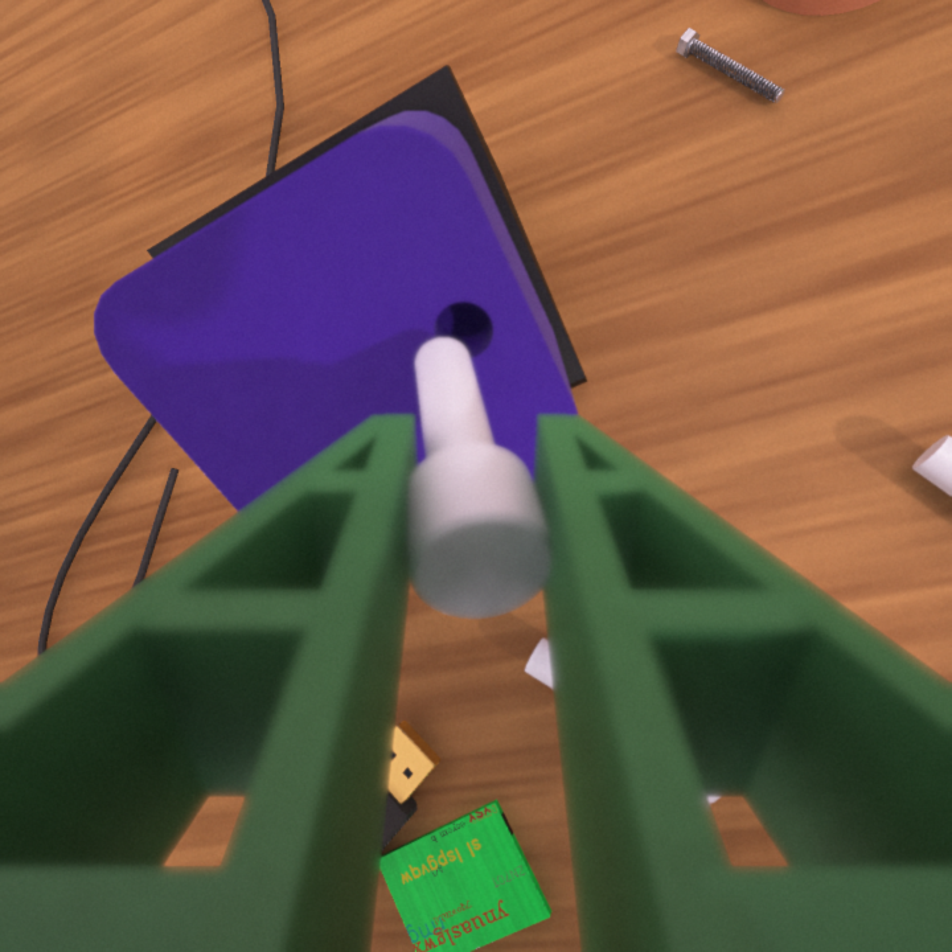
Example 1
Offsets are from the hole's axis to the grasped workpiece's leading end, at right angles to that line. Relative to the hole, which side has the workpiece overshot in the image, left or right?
Left
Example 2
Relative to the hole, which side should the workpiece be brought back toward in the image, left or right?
Right
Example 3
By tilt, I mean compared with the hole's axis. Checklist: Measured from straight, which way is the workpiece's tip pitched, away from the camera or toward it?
The tip is pitched 3° toward the camera.
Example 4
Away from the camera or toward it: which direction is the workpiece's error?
Away from the camera.
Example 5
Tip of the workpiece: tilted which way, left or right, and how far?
8° to the left
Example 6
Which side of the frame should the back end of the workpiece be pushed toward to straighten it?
Left
